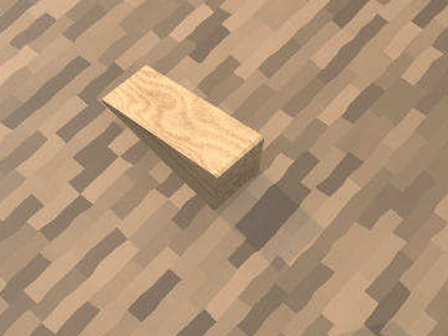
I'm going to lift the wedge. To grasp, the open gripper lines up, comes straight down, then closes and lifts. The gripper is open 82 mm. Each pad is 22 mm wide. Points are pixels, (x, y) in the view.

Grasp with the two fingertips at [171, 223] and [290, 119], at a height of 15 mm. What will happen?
It's held firmly, and lifts cleanly.
